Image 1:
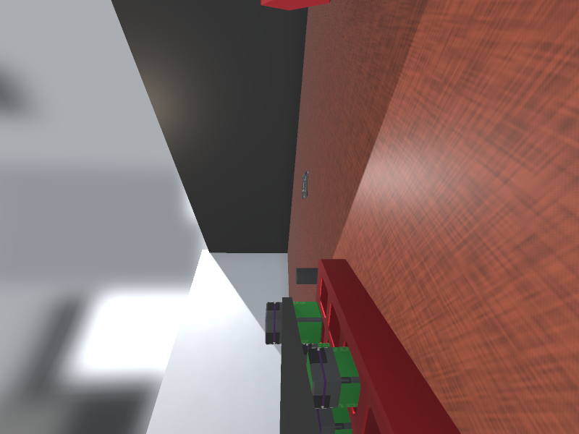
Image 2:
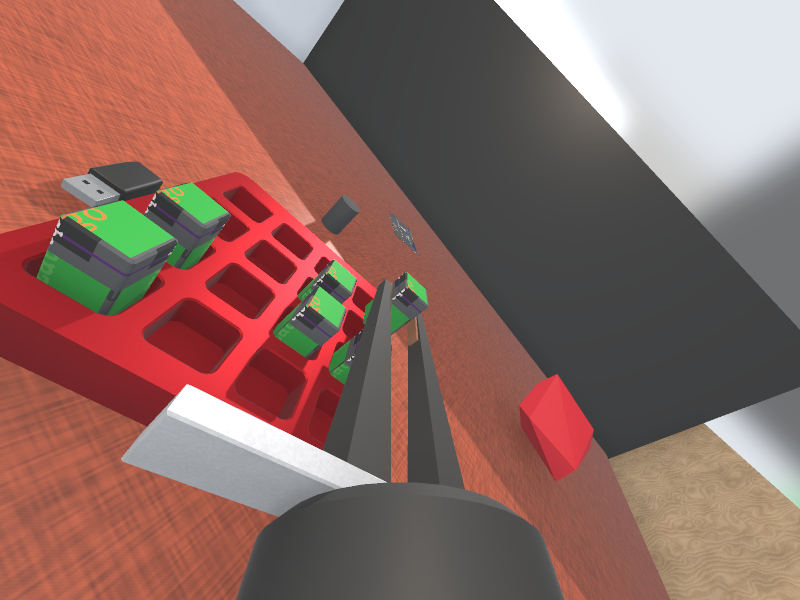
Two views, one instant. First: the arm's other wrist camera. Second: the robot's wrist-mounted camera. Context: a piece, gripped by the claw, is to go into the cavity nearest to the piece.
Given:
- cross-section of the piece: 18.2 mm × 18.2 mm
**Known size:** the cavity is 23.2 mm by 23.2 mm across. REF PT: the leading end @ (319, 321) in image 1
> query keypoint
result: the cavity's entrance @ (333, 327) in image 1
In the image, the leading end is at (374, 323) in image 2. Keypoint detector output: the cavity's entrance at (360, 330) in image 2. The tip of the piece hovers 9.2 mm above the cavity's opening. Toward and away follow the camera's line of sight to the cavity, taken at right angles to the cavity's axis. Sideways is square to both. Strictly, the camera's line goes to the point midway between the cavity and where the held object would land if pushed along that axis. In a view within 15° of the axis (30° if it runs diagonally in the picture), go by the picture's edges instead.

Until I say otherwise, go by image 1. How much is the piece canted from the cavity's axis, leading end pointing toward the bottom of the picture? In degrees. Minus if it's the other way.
0

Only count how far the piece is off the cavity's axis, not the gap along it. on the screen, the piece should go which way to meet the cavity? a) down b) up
a

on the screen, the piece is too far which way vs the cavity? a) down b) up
b

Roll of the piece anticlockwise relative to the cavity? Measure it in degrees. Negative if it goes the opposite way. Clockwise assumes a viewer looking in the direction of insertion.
+3
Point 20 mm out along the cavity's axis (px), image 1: (303, 327)
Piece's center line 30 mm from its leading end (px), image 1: (273, 322)
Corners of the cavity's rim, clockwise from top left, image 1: (330, 300), (340, 326), (336, 357), (328, 327)
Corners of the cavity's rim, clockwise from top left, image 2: (349, 308), (376, 330), (372, 354), (342, 331)
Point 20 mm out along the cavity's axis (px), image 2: (383, 312)
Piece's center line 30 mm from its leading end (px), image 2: (411, 293)
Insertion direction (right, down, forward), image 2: [-0.72, 0.58, 0.38]
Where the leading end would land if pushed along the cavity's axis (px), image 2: (364, 331)
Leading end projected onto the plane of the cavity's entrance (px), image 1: (333, 321)
